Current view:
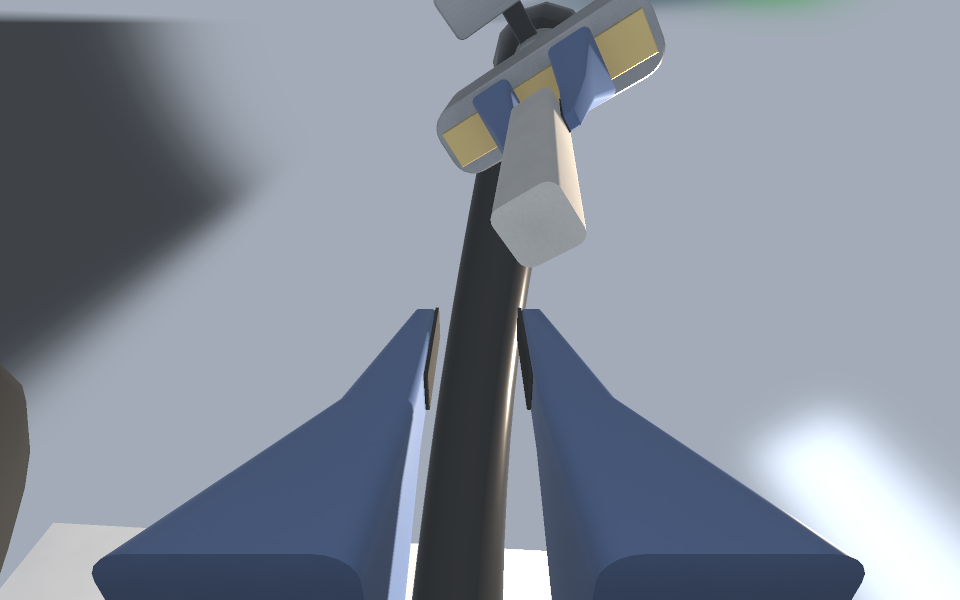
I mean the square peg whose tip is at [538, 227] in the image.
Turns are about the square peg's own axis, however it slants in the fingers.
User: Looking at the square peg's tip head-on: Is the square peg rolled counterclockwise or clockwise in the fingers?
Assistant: Counterclockwise
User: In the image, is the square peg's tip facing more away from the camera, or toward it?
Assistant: Toward
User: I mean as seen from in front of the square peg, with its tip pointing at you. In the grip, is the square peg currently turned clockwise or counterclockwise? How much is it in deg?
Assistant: Counterclockwise, 2°
